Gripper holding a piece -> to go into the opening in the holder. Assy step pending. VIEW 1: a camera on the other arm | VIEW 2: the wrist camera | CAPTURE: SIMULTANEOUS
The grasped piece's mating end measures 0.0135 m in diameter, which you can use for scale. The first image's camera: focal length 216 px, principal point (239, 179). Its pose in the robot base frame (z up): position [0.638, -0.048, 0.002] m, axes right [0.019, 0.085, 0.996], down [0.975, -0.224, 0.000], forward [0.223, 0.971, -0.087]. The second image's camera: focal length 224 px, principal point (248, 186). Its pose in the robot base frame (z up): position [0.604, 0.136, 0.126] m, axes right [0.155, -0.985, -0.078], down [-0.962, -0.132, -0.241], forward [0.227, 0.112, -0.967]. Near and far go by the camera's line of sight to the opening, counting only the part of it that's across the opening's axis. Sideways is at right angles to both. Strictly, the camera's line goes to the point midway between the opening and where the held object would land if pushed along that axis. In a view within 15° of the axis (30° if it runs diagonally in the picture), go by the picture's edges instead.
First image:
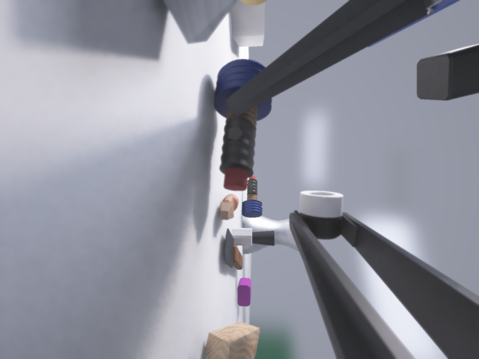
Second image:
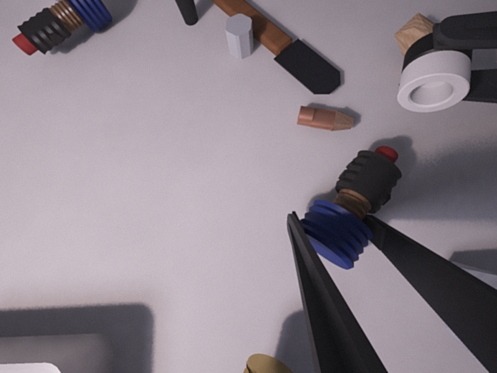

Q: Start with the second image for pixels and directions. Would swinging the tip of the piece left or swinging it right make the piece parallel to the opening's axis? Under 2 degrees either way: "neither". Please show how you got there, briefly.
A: Tip at (386, 153)
50 mm back along its center line: (344, 215)
If it were straight, that would be at (373, 230)
The difference has a component of 30.1 px left
At about 1.93 px/mm, that's 30.1 / 1.93 = 15.6 mm
Its back end leans asin(15.6 / 50) = 18° that way, so its tip points right
Answer: left
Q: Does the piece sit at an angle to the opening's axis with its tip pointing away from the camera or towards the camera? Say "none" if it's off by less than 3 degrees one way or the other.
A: away
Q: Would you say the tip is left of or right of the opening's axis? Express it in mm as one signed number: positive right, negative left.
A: -14.4
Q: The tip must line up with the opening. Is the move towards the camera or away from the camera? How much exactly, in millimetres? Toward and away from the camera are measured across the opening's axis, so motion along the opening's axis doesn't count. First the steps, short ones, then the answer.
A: The second image: tip at (386, 153), opening at (430, 95)
The first image: tip at (235, 188), opening at (321, 193)
Let g be the gap along the axis, d the offset away from the second image's camera, and s the offset to the right in the second image
s ≈ -14.4 mm
In the second image it looks 31.5 mm out along the axis: 0.78 g + 0.63 d + 0.05 s = 31.5
In the first image it looks -0.3 mm out along the axis: 0.99 g - 0.09 d - 0.1 s = -0.3
Solving: g = 2.6 mm, d = 47.9 mm
Answer: towards, 47.9 mm
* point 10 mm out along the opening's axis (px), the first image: (321, 176)
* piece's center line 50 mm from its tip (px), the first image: (242, 111)
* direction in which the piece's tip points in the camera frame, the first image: [-0.08, 0.96, -0.28]
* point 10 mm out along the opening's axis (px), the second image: (427, 115)
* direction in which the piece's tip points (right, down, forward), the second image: [0.62, -0.76, 0.20]
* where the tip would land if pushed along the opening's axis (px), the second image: (387, 149)
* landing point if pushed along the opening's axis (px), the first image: (234, 192)
